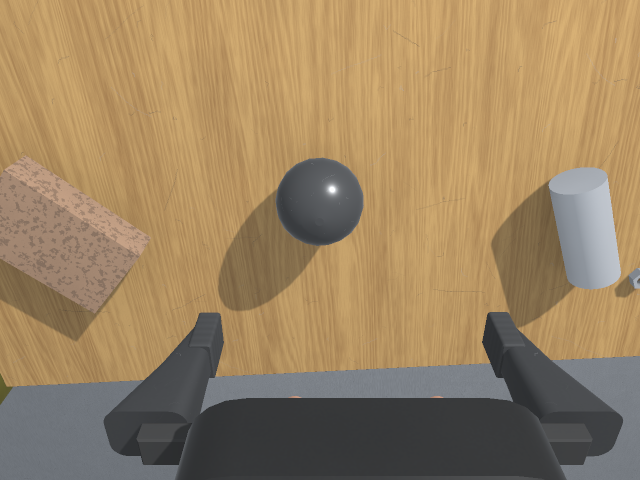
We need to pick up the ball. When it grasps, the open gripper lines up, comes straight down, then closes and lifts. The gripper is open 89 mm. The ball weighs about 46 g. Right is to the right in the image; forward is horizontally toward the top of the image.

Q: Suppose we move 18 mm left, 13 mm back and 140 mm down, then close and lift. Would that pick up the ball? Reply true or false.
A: true

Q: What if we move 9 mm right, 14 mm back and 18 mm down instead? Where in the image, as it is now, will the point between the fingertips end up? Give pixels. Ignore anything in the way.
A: [374, 327]
